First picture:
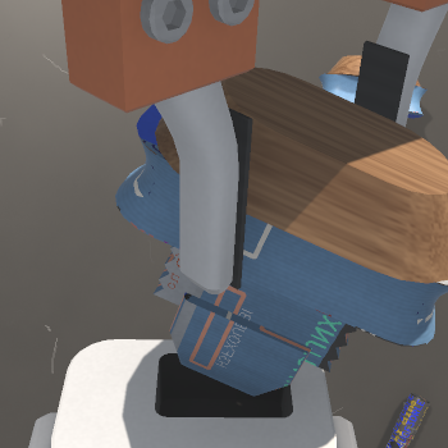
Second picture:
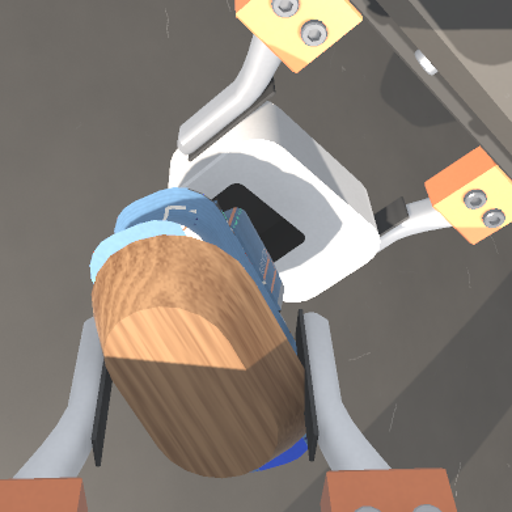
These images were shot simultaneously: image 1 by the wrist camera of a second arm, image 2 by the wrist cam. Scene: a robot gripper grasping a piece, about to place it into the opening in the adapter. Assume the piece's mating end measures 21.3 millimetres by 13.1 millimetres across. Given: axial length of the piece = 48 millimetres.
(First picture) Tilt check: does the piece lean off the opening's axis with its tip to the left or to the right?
left

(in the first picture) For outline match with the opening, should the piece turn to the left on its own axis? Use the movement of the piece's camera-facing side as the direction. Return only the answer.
no

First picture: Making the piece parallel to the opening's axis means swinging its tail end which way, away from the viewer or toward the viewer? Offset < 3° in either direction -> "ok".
ok

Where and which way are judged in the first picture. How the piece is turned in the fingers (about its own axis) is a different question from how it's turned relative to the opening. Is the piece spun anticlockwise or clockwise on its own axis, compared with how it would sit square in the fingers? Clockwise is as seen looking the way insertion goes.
anticlockwise

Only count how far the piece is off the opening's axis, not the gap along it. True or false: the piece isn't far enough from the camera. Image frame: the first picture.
False

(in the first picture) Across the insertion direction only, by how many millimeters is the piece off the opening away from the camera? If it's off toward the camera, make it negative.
+2.6 mm
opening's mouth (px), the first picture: (224, 384)
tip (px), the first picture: (223, 363)
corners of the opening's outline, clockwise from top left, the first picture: (159, 353), (286, 355), (294, 418), (153, 416)
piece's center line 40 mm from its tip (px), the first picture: (319, 174)
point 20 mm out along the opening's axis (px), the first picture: (229, 294)
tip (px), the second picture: (240, 242)
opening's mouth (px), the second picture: (249, 228)
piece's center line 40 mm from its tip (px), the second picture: (202, 364)
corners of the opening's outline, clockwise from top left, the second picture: (186, 218), (236, 179), (309, 238), (260, 272)
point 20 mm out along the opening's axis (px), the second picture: (252, 298)
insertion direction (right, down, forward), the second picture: [-0.06, -0.60, 0.80]
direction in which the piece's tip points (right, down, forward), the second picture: [0.12, -0.39, 0.91]
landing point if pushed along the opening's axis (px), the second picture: (240, 235)
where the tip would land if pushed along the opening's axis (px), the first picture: (223, 373)

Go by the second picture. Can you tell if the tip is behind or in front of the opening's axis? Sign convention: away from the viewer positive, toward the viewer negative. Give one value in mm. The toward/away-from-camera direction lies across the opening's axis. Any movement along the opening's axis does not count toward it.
1.7
